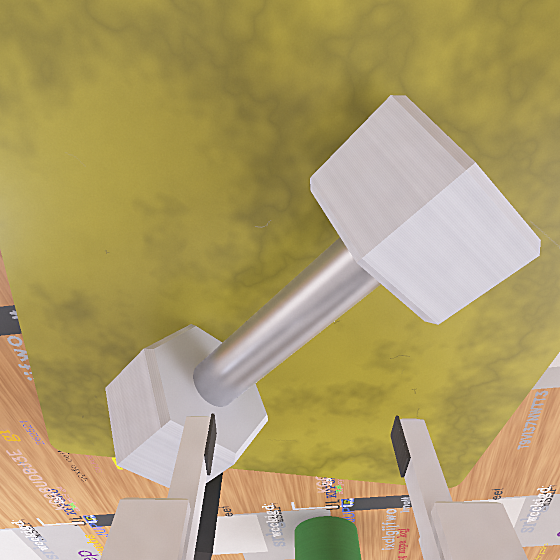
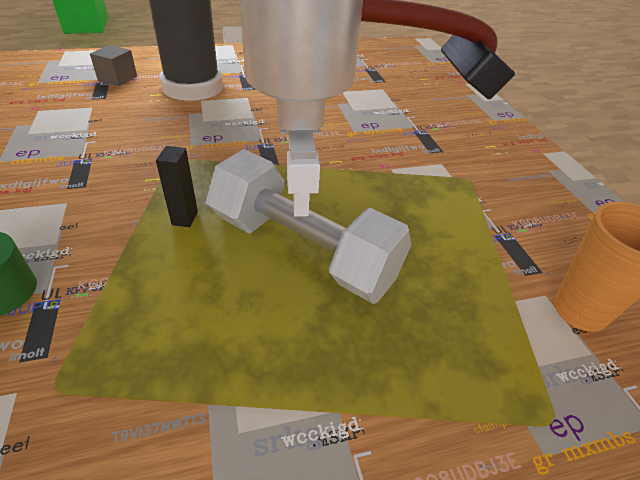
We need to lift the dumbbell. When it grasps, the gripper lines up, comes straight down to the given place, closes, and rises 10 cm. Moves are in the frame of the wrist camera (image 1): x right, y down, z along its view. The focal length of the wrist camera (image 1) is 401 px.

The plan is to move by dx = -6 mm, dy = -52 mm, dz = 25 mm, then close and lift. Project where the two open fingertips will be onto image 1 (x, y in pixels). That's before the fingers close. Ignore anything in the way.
(209, 274) and (359, 276)

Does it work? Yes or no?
No
